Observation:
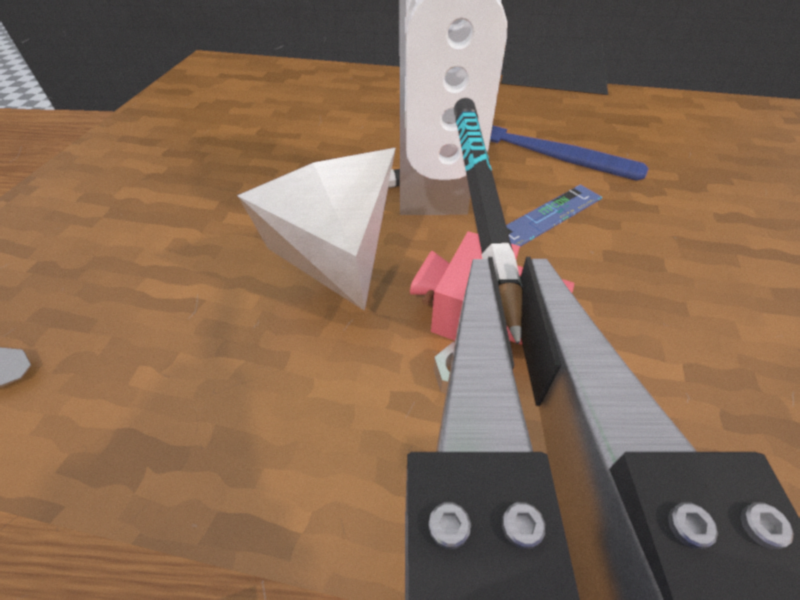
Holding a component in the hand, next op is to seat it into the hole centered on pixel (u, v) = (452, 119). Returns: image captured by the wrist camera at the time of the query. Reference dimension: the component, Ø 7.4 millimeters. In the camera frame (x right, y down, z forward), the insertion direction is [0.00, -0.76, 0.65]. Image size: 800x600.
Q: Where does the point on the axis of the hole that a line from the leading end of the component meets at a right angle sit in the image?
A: (457, 150)
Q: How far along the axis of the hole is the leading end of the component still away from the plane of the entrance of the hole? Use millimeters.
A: 23.5 mm
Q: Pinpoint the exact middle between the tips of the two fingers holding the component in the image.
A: (503, 280)
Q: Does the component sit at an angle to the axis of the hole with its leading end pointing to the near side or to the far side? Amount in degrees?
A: 0°
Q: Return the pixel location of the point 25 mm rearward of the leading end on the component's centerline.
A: (473, 146)
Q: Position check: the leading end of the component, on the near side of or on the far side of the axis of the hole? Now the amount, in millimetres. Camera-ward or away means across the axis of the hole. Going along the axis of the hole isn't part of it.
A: 15.3 mm to the near side
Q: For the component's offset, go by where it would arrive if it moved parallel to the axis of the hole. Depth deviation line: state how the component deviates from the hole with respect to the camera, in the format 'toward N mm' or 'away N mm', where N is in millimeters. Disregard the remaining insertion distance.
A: toward 15.3 mm
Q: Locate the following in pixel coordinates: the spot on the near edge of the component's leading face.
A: (462, 99)
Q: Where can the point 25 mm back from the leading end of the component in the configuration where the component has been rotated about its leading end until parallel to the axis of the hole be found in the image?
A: (472, 146)
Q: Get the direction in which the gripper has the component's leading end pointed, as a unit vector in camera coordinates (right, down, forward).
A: [-0.01, -0.76, 0.65]
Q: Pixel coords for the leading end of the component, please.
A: (464, 107)
